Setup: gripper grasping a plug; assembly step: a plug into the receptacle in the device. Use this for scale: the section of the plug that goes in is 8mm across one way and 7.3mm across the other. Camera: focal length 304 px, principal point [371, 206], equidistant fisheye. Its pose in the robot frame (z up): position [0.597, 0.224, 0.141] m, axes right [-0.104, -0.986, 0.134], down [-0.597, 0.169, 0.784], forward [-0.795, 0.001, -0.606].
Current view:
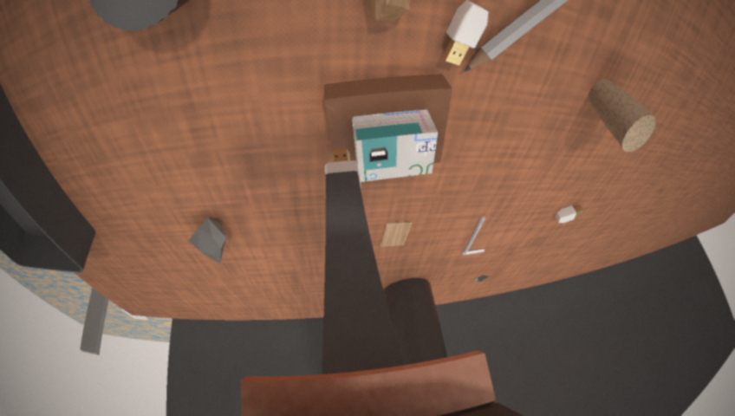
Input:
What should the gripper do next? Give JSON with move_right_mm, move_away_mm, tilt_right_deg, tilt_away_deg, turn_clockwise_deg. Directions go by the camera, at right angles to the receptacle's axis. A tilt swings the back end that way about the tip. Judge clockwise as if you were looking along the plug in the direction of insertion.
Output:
{"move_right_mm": 17.3, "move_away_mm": 10.3, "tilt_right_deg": 0, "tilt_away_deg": 7, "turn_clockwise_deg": -3}

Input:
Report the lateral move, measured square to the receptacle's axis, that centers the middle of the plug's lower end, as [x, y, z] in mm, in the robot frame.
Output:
[-10.4, -17.2, 0.0]

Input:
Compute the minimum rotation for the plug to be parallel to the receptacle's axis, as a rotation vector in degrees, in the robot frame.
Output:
[0, -7, 0]

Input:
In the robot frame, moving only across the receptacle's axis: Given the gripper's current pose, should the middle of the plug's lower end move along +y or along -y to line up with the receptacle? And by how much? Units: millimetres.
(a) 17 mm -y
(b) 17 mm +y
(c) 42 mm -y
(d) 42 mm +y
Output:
a
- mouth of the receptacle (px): [378, 154]
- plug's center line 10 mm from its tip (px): [341, 169]
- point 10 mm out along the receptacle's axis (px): [382, 169]
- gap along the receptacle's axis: 7 mm
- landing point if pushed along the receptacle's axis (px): [339, 144]
